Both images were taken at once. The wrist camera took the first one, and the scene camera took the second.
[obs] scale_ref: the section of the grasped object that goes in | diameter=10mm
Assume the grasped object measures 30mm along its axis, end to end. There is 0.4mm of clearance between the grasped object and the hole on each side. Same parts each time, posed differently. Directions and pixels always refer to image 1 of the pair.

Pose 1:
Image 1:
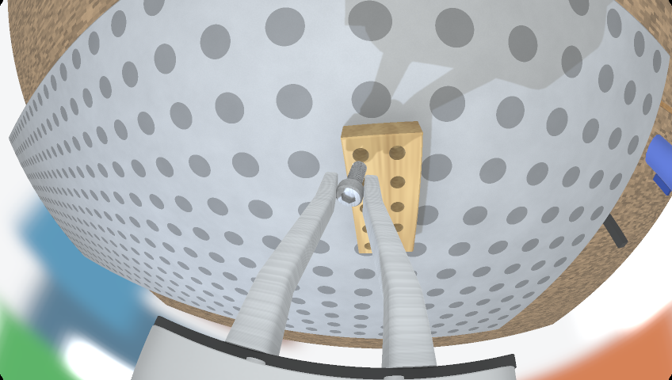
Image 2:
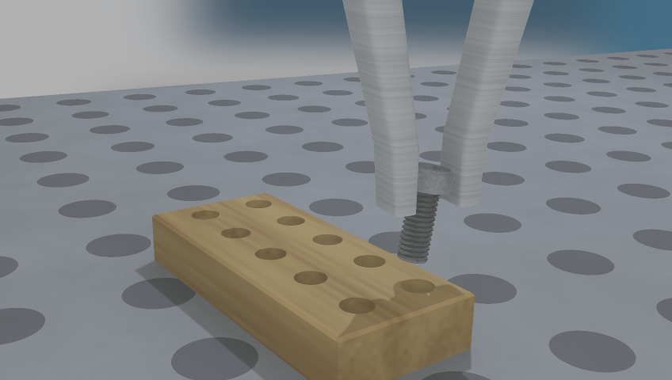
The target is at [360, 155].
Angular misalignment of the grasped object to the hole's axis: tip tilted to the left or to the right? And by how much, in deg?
Right, 10 degrees

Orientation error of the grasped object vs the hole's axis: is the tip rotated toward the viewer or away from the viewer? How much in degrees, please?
Toward, 1 degree

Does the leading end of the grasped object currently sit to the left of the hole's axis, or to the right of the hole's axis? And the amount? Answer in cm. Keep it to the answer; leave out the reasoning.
Left, 0.03 cm

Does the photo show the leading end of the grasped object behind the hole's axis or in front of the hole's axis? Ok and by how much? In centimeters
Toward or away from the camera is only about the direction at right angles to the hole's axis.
Behind, 0.46 cm
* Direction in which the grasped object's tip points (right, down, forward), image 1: [0.28, -0.62, 0.73]

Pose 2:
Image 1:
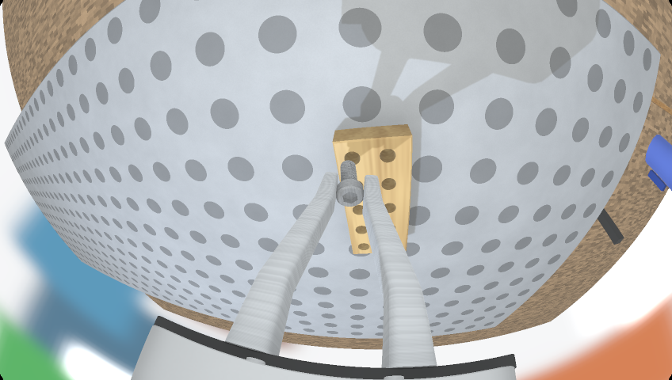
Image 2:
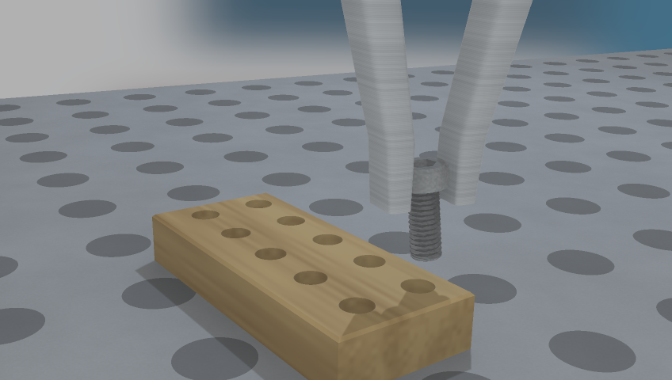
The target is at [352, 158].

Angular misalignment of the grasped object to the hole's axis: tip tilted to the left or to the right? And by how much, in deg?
Left, 5 degrees

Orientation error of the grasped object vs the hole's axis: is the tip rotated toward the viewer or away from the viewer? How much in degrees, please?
Toward, 2 degrees

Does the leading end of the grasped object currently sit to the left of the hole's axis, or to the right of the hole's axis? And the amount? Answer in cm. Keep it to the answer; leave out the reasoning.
Left, 0.24 cm
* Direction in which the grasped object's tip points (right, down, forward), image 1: [0.00, -0.65, 0.76]

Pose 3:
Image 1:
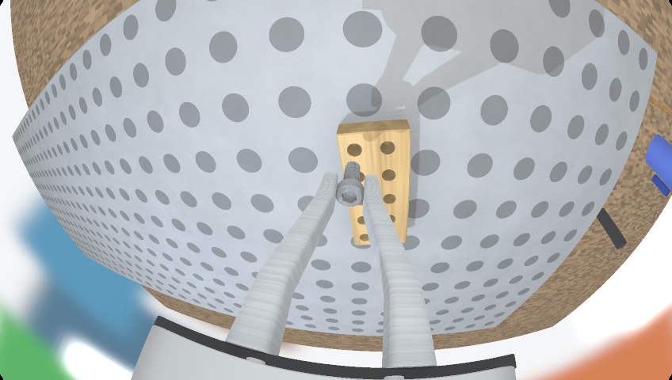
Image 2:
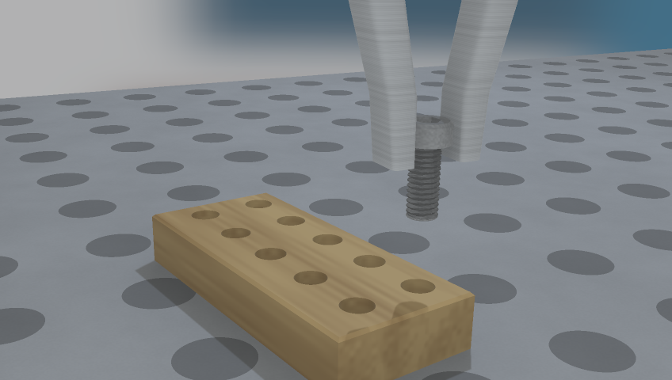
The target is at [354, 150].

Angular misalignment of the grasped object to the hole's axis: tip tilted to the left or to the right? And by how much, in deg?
0 degrees

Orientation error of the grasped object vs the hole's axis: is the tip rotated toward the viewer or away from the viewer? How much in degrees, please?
0 degrees

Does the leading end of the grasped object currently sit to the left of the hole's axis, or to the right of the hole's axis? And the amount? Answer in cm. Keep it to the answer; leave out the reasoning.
0.00 cm

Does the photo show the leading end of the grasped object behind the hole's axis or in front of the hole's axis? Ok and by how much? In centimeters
0.00 cm
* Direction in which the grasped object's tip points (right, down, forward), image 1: [0.11, -0.62, 0.78]

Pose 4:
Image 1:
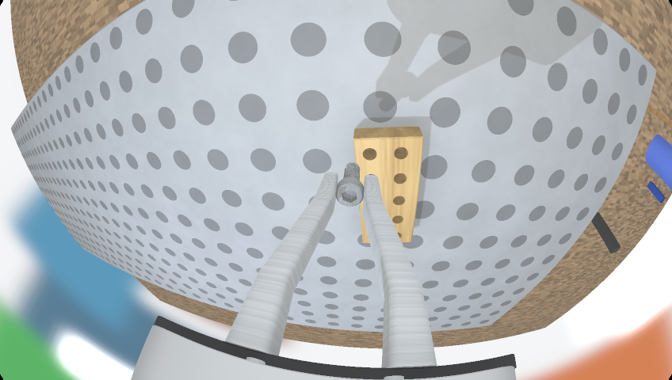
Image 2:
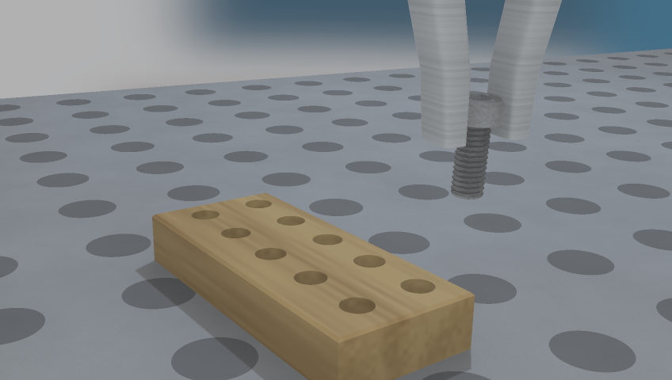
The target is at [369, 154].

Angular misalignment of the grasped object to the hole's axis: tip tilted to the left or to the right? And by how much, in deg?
0 degrees

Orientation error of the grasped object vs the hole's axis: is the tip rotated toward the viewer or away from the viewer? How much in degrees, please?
Away, 4 degrees

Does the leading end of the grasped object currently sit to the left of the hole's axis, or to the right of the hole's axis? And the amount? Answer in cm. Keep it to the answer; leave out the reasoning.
Left, 1.16 cm

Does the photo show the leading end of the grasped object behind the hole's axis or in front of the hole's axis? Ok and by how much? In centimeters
In front, 0.63 cm
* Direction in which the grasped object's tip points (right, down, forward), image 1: [0.11, -0.57, 0.81]

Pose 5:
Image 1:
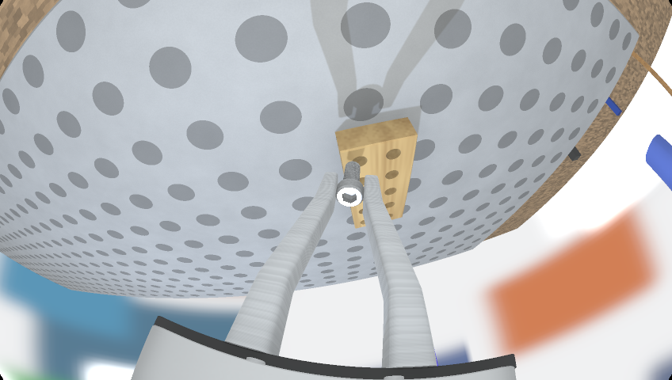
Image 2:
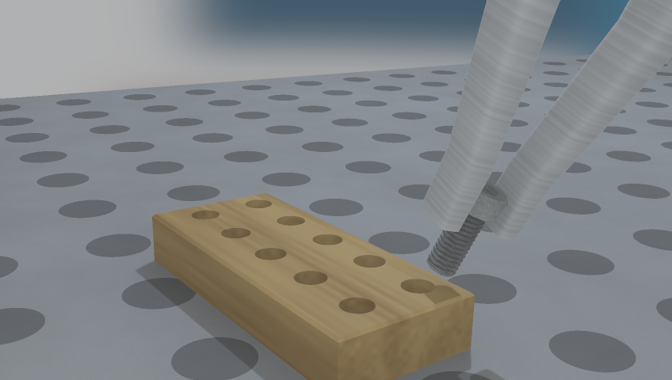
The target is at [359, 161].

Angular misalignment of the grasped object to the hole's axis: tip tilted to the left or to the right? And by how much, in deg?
Right, 11 degrees

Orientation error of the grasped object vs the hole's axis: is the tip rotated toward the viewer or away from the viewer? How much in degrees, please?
Away, 21 degrees

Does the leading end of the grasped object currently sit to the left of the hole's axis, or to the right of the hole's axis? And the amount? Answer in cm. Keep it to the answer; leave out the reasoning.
Left, 0.53 cm

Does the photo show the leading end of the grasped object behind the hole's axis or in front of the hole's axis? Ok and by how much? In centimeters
In front, 0.41 cm
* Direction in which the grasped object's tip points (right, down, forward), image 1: [0.11, -0.62, 0.78]
